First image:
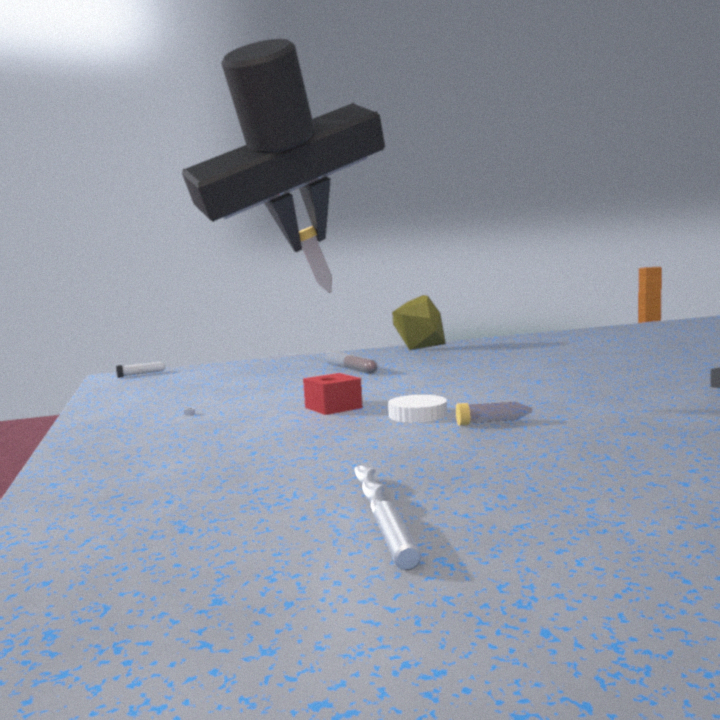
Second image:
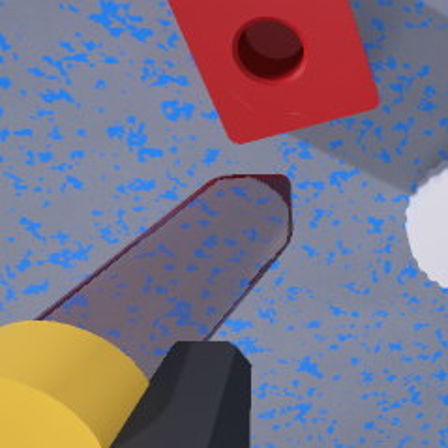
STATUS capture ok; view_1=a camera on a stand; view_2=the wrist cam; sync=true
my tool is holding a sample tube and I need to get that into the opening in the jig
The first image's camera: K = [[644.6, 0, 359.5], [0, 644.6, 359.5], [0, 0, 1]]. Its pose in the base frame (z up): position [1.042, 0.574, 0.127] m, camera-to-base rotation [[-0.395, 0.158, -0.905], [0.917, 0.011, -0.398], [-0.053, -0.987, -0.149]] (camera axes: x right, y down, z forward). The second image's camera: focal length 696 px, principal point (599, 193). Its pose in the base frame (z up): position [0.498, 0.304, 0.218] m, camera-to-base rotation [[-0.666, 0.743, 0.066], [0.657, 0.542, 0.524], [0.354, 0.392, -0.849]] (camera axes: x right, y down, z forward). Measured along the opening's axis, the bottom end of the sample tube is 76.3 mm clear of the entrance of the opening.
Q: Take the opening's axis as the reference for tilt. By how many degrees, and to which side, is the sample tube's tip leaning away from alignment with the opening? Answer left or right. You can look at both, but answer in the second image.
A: 21 degrees, right

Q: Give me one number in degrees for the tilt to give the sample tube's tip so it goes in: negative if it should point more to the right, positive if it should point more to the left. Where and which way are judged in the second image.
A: +21°

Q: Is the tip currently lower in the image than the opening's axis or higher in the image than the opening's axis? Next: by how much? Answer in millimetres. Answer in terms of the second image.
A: 4.9 mm lower

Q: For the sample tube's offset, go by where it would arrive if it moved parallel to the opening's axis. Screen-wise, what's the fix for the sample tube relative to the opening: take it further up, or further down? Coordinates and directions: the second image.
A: Take it further up on the screen.

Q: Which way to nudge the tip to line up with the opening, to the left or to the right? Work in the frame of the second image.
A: left

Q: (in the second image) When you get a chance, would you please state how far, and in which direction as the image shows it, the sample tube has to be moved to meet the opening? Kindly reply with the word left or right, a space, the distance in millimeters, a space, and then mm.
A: left 3.8 mm
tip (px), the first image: (330, 292)
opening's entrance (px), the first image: (329, 378)
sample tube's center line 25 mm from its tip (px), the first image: (318, 265)
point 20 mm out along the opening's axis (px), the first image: (328, 356)
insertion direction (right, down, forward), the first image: [0.05, 0.99, 0.15]
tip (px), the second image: (280, 183)
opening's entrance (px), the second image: (271, 51)
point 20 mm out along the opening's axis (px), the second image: (266, 71)
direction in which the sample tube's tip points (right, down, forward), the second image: [0.00, -0.42, 0.91]
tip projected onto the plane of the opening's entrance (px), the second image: (291, 69)
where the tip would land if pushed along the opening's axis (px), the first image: (335, 378)
